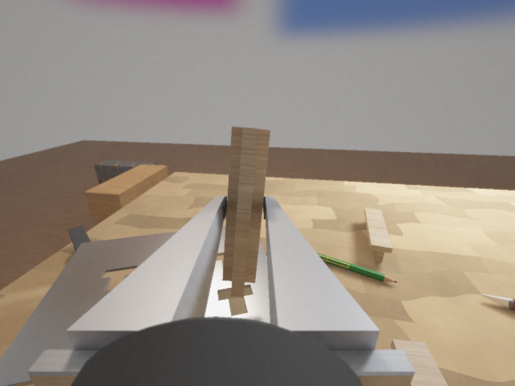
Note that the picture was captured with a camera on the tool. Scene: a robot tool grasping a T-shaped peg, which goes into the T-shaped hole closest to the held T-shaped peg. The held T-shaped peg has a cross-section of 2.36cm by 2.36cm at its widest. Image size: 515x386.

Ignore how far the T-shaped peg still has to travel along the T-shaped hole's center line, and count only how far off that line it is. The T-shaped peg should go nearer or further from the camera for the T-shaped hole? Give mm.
Further, 10 mm.
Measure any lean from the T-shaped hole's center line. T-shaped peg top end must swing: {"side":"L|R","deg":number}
{"side":"L","deg":6}
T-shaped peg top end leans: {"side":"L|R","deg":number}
{"side":"R","deg":6}
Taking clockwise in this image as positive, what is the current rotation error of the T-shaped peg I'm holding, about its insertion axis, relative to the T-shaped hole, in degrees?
+14°
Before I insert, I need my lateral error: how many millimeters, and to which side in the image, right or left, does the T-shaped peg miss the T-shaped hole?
2 mm, right
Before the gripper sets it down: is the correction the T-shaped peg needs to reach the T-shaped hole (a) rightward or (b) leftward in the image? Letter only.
b
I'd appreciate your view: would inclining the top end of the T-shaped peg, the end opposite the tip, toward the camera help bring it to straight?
Yes
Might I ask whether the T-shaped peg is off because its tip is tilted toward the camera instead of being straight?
Yes
